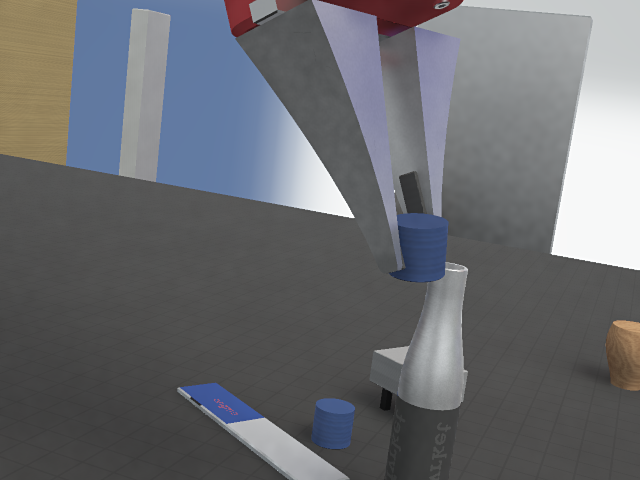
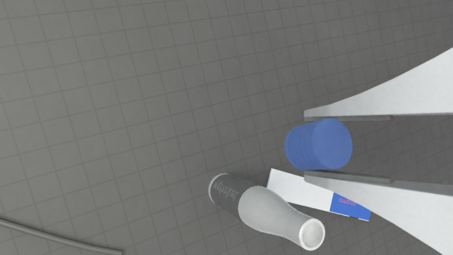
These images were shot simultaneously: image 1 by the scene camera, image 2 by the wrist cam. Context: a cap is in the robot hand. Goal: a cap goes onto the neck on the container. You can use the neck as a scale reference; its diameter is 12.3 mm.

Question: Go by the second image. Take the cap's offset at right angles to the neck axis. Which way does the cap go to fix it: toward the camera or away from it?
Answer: Away from the camera, 17.5 mm.
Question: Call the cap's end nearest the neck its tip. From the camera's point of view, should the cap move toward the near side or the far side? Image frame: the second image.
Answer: Toward the far side.
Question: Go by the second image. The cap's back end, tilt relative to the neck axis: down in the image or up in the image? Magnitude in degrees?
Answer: Up, 9°
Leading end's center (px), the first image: (416, 273)
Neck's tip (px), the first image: (449, 266)
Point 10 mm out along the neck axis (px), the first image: (454, 236)
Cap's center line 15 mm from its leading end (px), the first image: (418, 223)
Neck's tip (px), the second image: (312, 234)
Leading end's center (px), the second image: (302, 147)
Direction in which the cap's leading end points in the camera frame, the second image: [-0.39, 0.15, 0.91]
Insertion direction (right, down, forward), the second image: [-0.39, 0.00, 0.92]
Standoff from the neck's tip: 2.8 mm
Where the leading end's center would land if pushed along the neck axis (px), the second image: (298, 147)
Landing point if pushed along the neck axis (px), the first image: (414, 282)
